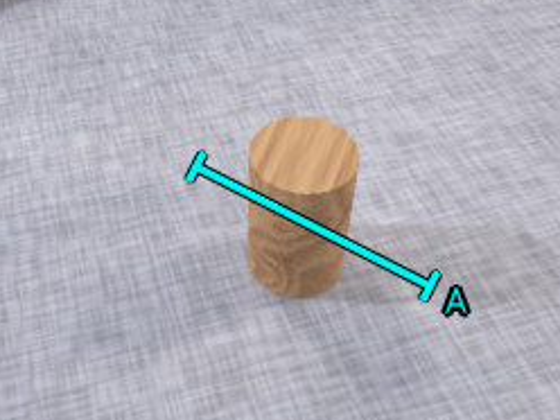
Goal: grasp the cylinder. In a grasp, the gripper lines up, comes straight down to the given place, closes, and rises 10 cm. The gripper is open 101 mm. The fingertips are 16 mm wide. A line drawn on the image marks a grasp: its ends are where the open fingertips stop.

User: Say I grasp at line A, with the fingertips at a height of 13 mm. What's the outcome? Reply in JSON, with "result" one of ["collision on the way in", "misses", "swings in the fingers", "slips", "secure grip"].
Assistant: {"result": "secure grip"}
